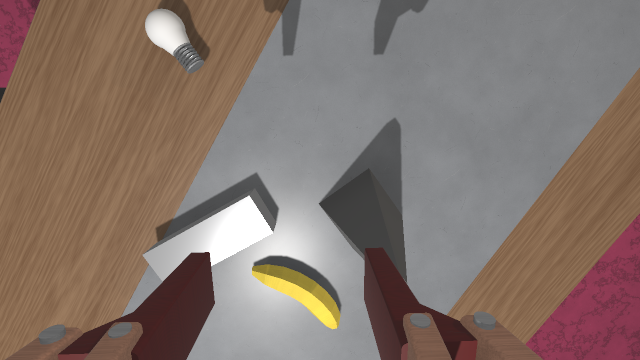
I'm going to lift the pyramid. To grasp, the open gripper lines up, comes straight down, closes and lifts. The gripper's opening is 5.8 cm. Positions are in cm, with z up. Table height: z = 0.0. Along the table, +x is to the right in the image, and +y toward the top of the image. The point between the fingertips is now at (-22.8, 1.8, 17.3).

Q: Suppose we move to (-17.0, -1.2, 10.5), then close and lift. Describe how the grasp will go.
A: It's held firmly, and lifts cleanly.

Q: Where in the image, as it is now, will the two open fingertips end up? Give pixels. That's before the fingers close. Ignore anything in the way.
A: (344, 263) and (435, 260)

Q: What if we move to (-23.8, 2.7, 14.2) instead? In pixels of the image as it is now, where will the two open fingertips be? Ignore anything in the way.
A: (211, 226) and (333, 223)

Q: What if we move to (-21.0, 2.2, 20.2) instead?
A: (240, 324) and (443, 318)

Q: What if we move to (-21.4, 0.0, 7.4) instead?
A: (277, 227) and (358, 225)

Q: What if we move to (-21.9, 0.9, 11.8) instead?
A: (261, 241) and (363, 239)

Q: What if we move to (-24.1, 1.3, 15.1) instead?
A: (199, 263) and (327, 259)

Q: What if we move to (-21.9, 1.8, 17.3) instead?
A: (236, 278) and (387, 274)
